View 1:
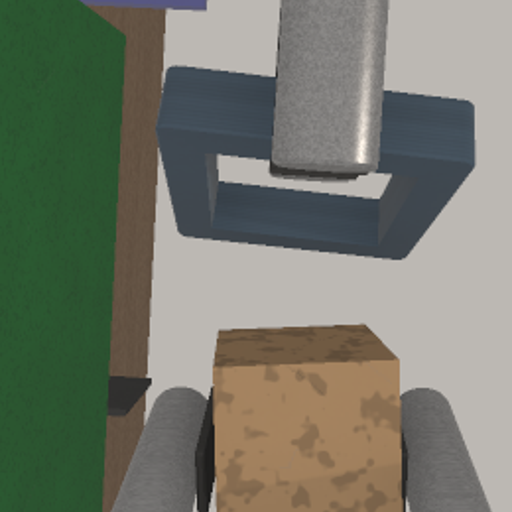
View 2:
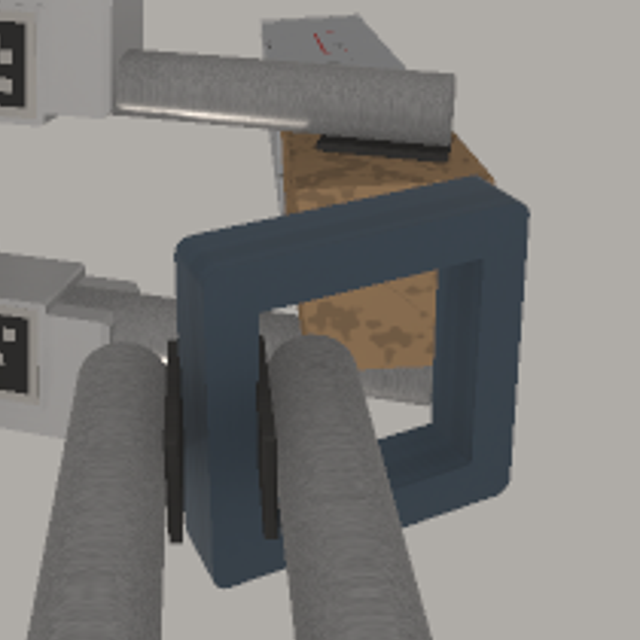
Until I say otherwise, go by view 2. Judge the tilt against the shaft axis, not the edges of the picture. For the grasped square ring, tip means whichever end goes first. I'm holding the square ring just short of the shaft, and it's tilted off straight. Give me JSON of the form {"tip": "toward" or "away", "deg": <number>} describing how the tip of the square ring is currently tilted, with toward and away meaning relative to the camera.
{"tip": "toward", "deg": 14}

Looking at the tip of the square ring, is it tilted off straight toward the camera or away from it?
Toward

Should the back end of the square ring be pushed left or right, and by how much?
Left, 20°

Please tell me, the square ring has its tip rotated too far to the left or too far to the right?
Too far to the left.

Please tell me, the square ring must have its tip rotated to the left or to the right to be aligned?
To the right.

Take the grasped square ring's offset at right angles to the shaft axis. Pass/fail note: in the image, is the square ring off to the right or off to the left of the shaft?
Off to the left
